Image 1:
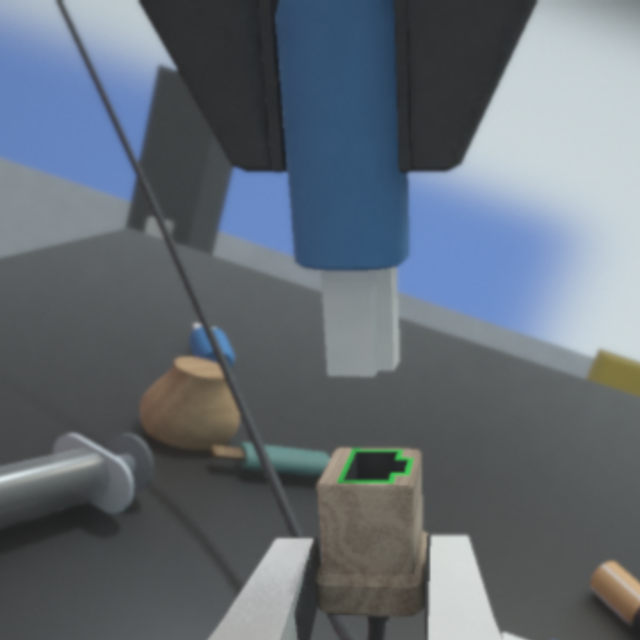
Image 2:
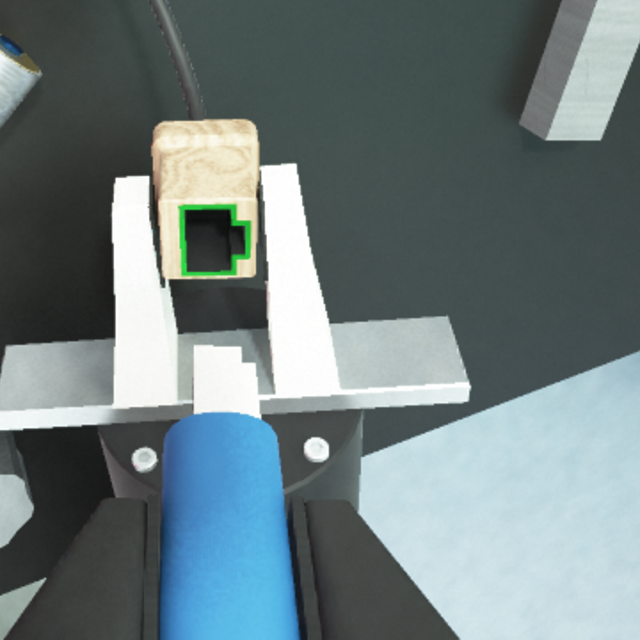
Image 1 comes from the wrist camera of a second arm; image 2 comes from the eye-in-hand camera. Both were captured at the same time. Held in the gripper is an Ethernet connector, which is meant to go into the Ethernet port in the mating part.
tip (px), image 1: (359, 365)
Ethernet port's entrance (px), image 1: (371, 465)
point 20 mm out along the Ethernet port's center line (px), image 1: (366, 349)
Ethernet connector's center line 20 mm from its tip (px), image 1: (352, 224)
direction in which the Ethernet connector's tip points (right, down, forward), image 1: [0.00, 0.94, 0.35]
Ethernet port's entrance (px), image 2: (208, 241)
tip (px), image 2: (216, 374)
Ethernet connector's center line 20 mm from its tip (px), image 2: (221, 489)
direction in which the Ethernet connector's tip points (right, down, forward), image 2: [0.01, -0.55, 0.84]
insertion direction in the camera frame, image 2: [0.01, -0.55, 0.84]
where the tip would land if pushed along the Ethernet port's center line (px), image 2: (212, 286)
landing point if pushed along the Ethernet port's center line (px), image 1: (365, 489)

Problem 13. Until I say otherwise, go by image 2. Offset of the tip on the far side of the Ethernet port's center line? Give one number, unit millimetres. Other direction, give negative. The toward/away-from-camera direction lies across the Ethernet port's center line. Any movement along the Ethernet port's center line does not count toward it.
+9

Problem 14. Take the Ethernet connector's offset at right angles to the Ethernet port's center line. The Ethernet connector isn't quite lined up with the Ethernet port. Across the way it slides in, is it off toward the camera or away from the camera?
away

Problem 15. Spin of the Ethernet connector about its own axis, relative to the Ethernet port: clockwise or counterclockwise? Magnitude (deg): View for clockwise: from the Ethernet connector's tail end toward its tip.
clockwise, 2°

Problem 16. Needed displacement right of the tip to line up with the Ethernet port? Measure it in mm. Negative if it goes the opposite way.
0

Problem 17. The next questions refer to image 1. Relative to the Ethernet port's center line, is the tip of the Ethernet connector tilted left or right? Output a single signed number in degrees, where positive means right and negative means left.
0
